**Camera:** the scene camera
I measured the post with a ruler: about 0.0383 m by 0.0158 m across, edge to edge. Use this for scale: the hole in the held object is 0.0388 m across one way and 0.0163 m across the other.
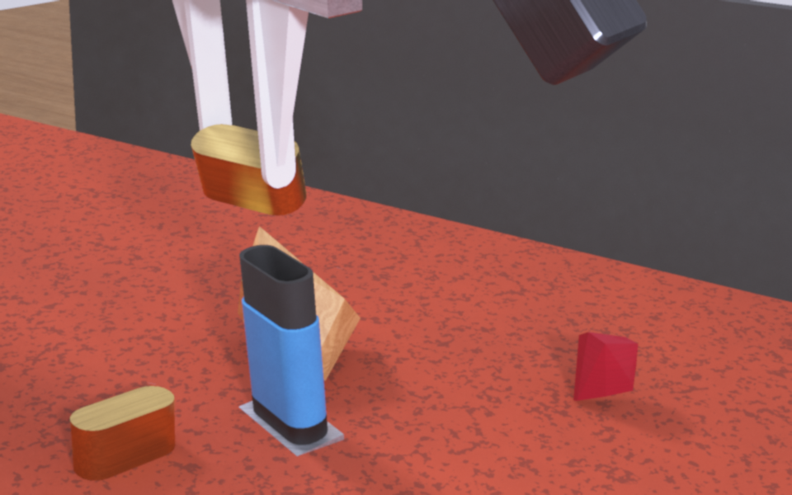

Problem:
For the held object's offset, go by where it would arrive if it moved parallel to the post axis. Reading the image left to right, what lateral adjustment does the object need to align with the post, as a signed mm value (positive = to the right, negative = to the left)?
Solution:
+5 mm
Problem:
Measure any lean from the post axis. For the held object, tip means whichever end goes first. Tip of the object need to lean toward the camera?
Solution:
Yes
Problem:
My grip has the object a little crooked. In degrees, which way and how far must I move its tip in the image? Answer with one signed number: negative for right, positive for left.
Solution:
4.8°
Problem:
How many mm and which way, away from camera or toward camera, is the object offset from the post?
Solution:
2 mm toward the camera.
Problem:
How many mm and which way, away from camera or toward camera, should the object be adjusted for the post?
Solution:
2 mm away from the camera.
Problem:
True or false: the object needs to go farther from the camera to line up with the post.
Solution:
True
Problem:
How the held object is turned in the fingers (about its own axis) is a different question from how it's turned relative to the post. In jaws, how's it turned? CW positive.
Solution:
-25.6°
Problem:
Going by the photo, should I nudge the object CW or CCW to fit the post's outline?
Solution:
Nudge it 26.9° CW.
